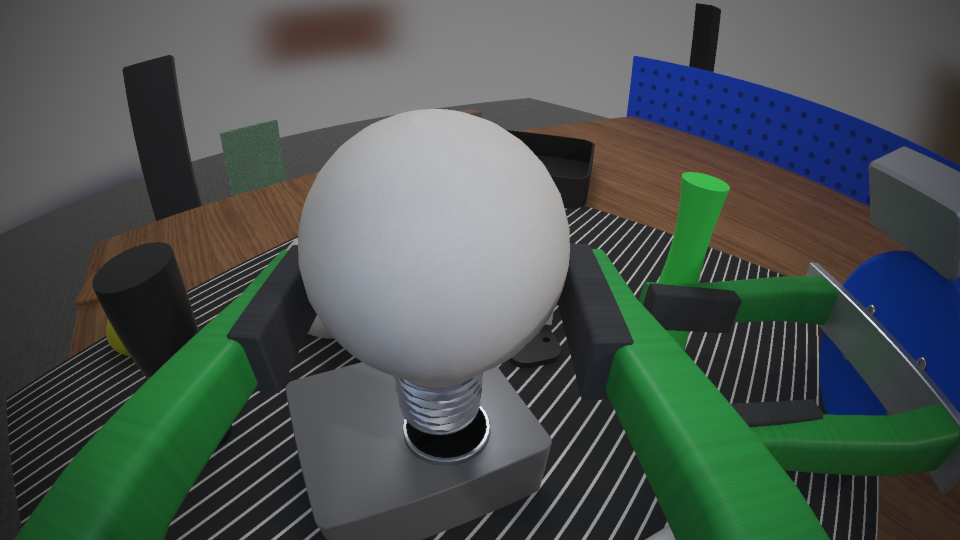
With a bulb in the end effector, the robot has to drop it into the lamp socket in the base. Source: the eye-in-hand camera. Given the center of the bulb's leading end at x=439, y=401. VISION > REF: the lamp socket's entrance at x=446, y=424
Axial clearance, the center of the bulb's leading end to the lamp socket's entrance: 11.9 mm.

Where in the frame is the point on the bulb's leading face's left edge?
x=401, y=402

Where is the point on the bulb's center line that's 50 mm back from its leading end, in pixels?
x=434, y=278

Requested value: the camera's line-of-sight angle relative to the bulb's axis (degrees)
33 degrees

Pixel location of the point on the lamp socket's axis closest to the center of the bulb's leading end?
x=445, y=401

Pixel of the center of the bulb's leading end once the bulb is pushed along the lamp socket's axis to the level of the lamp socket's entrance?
x=441, y=424

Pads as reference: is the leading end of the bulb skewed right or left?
Left

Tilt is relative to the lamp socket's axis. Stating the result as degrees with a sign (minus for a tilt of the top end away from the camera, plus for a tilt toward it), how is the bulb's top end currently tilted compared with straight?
+7°

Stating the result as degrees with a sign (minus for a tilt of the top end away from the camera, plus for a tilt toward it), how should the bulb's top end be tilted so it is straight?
-7°

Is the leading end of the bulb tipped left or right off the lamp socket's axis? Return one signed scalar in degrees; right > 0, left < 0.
-1
